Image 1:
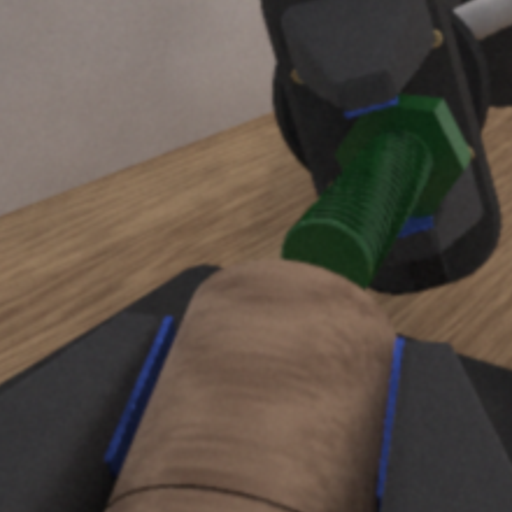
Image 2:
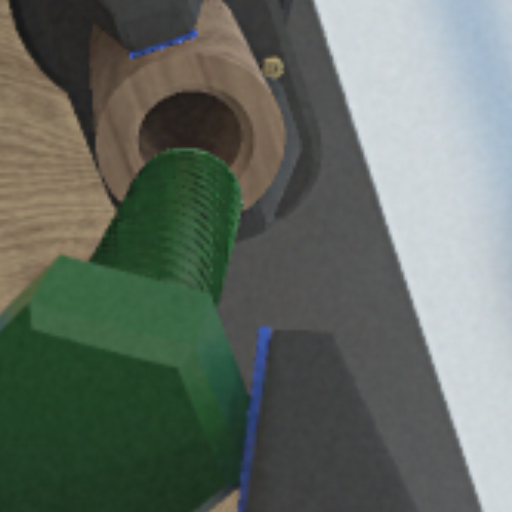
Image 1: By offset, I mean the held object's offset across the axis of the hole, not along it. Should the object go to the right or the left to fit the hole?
It should go to the left.
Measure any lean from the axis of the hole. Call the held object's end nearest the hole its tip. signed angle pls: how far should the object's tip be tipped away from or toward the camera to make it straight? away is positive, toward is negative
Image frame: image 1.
+10°
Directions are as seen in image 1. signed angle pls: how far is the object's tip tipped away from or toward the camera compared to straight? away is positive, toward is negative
-10°
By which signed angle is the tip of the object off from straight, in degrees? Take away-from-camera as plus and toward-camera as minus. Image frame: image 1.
-10°
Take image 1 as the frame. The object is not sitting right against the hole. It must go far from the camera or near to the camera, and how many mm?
Near to the camera, by 1.9 mm.
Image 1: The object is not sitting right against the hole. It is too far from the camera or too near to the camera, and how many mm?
Too far from the camera, by 1.9 mm.
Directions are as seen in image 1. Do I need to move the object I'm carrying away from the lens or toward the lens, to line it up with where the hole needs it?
I need to move it toward the lens.
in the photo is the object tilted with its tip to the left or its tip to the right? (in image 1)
left
